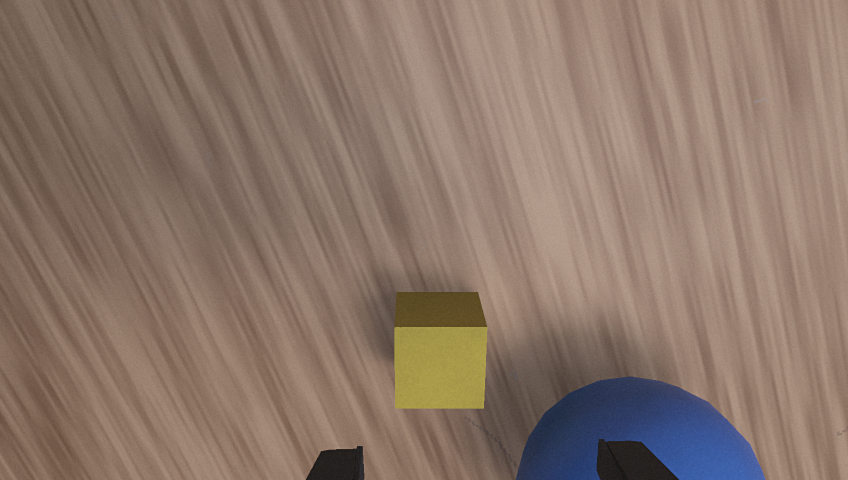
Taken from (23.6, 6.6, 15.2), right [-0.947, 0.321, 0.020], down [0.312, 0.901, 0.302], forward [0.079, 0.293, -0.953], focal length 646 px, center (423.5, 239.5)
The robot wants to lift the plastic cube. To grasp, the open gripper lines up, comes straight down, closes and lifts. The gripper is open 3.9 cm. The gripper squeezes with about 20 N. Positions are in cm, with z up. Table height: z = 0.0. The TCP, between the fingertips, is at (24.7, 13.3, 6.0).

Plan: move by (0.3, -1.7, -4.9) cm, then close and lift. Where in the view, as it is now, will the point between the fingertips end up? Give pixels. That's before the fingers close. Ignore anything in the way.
(423, 270)

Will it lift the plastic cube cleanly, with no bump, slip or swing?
No.

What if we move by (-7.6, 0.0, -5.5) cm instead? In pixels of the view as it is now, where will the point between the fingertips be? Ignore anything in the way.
(761, 223)

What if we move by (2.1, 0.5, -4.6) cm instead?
(380, 378)

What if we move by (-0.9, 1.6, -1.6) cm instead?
(540, 457)

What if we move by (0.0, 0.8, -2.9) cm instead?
(477, 402)
